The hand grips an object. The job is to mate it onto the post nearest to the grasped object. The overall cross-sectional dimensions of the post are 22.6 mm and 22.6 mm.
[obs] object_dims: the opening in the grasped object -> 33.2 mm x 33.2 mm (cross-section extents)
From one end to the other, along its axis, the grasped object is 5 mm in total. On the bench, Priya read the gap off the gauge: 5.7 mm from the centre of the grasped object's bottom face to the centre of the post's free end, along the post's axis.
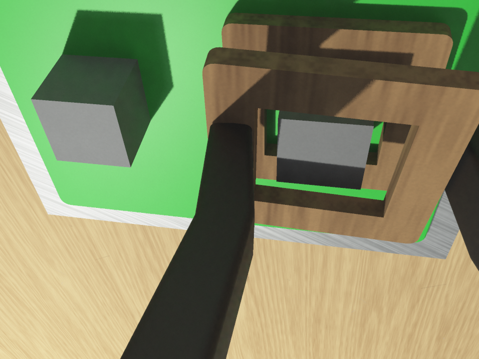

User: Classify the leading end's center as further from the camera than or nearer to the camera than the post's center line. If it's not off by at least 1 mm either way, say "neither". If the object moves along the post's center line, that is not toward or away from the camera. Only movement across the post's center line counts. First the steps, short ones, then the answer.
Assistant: Leading end at (326, 150), post at (321, 156)
Gap along the axis ≈ 5.7 mm
Pushed straight on, it lands at (327, 134)
Its miss has a component of 22.3 px nearer to the camera
Scale that way ≈ 2.94 px/mm
Offset = 22.3 / 2.94 = 7.6 mm
Final answer: Nearer
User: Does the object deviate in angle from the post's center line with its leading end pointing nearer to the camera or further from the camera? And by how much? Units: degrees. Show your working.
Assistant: If it were straight, the object would be seen about 44° from end-on
It's seen about 48° from end-on
Its back end leans 48 - 44 = 4° further from the camera, so its leading end points nearer to the camera
Final answer: Nearer, 4 degrees
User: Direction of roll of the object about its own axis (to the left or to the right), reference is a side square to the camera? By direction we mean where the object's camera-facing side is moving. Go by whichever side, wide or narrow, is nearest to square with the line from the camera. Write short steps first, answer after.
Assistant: Across its leading end, its midline runs from (213, 137) to (446, 164)
Square to the camera, that would run from (214, 142) to (448, 158)
So it's rolled about 4° to the right
Final answer: Right
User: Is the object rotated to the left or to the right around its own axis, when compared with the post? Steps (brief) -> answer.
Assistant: Across its leading end, its midline runs from (213, 137) to (446, 164)
Matched to the post, that would run from (213, 140) to (447, 161)
So it's rolled about 2° to the right
Final answer: Right
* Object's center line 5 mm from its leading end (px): (325, 166)
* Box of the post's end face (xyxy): [276, 118, 373, 189]
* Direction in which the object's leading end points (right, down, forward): [0.17, -0.78, 0.60]
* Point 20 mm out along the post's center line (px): (316, 217)
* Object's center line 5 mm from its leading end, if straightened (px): (325, 165)
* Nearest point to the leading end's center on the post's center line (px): (320, 172)
